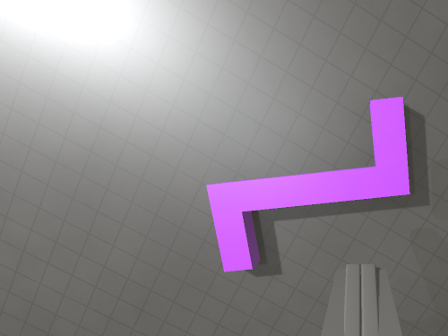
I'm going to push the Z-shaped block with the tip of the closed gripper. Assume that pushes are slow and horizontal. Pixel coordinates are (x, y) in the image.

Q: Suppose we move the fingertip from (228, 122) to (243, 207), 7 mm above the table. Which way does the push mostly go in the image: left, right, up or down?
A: down

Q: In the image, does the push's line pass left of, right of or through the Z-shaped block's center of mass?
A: Left of it

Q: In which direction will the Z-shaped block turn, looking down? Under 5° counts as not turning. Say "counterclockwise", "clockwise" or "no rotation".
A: counterclockwise
